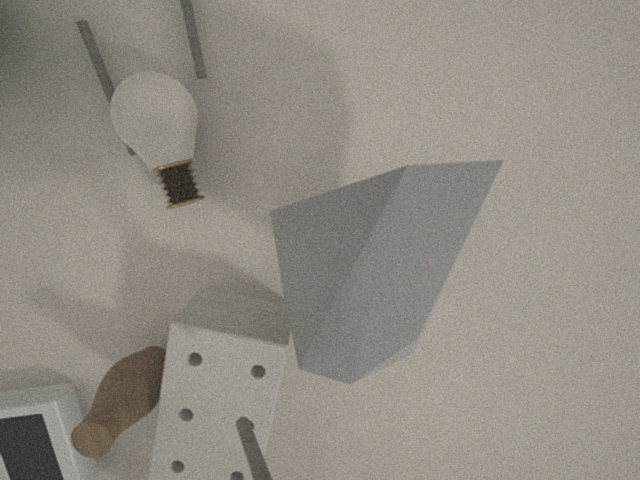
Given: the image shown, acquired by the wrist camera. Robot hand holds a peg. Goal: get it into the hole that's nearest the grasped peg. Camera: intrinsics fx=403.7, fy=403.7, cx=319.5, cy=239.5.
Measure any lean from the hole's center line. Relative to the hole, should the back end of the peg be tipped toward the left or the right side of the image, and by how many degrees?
Toward the left side, 17 degrees
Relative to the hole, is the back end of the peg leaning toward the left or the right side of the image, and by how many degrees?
Toward the right side, 17 degrees
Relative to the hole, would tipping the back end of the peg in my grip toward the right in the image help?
No
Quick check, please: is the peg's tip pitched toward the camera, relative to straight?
No
